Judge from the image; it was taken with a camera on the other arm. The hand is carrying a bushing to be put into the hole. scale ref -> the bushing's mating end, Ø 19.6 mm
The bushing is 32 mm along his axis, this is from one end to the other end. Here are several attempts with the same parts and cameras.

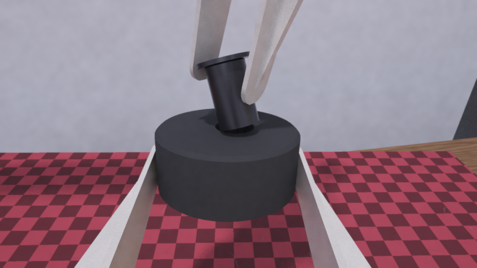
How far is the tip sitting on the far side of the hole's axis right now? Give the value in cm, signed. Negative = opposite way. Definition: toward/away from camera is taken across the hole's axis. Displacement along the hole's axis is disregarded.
-0.72
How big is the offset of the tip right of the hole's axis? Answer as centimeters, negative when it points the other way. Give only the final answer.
+0.24
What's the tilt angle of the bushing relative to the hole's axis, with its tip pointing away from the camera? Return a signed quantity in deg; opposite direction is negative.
-10
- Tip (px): (239, 124)
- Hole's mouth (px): (234, 126)
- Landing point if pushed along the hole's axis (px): (239, 131)
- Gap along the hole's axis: 0.36 cm

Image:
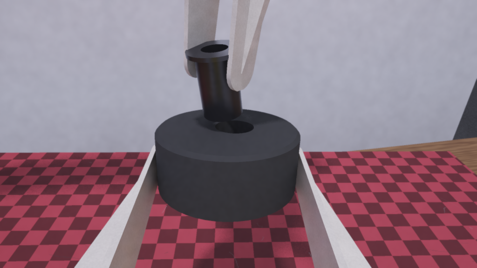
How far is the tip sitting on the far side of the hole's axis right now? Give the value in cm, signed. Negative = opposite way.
-0.10
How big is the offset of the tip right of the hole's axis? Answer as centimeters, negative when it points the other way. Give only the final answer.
-0.60
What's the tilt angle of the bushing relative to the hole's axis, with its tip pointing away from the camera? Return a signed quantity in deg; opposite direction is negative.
+11
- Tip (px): (223, 112)
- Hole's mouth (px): (234, 126)
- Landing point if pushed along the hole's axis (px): (222, 127)
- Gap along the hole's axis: 0.78 cm

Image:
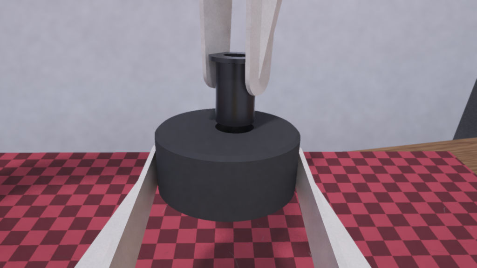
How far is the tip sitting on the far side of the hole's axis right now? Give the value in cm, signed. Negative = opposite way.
0.00
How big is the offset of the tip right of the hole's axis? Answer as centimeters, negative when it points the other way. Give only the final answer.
0.00
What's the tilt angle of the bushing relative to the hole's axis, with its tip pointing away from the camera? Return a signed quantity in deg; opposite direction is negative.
0
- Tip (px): (234, 120)
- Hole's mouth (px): (234, 126)
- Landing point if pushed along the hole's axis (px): (234, 126)
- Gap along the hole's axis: 0.34 cm

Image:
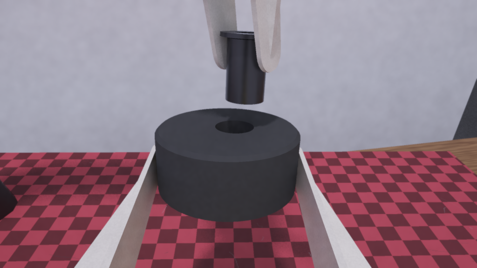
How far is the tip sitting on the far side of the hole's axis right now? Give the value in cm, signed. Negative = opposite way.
+0.34
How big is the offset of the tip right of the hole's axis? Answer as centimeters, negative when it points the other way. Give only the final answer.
+0.46
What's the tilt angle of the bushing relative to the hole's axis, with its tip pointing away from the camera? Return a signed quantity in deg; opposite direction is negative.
0
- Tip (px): (244, 99)
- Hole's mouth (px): (234, 126)
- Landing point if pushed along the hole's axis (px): (243, 124)
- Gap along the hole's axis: 1.36 cm

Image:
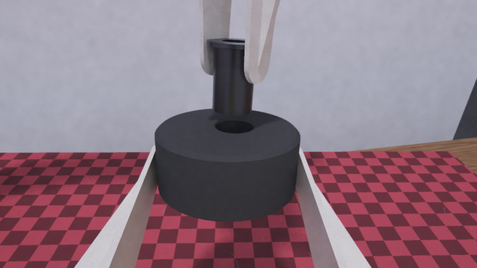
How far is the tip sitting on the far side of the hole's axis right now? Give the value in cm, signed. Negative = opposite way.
-0.25
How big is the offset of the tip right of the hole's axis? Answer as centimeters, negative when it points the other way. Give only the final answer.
-0.15
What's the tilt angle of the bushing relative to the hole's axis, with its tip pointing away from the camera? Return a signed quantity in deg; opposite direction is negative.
+1
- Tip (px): (232, 109)
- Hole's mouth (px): (234, 126)
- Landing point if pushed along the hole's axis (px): (231, 128)
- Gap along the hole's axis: 1.00 cm

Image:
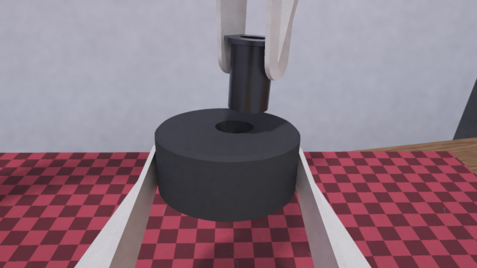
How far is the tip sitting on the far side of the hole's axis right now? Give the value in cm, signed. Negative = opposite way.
-0.45
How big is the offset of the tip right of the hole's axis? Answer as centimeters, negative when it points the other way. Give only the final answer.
+0.63
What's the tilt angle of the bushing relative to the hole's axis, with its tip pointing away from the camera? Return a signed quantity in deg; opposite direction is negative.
+2
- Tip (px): (247, 106)
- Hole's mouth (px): (234, 126)
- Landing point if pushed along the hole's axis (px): (246, 130)
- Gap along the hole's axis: 1.20 cm

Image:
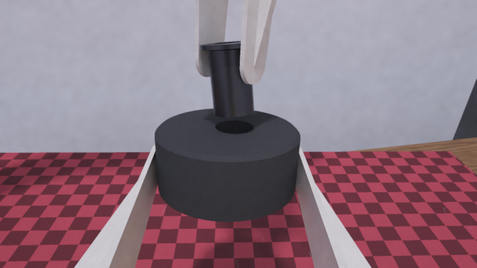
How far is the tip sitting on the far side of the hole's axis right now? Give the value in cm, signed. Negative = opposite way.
-0.54
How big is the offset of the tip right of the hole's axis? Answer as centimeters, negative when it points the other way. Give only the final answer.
-0.04
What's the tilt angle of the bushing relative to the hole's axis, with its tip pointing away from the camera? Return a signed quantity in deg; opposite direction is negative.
-2
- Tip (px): (234, 111)
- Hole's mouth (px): (234, 126)
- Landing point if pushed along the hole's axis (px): (233, 130)
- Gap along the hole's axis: 0.96 cm

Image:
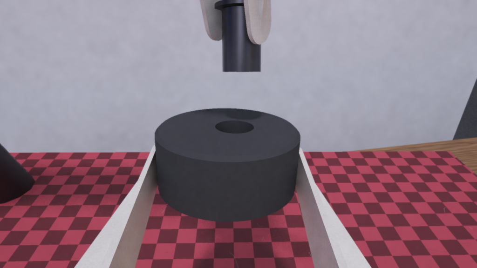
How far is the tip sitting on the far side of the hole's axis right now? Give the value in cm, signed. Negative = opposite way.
+0.91
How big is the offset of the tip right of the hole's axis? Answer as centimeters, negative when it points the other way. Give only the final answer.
+0.28
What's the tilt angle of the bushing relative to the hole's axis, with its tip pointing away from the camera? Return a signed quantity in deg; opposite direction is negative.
-10
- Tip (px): (241, 71)
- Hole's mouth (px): (234, 126)
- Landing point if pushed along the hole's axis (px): (240, 121)
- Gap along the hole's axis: 2.64 cm
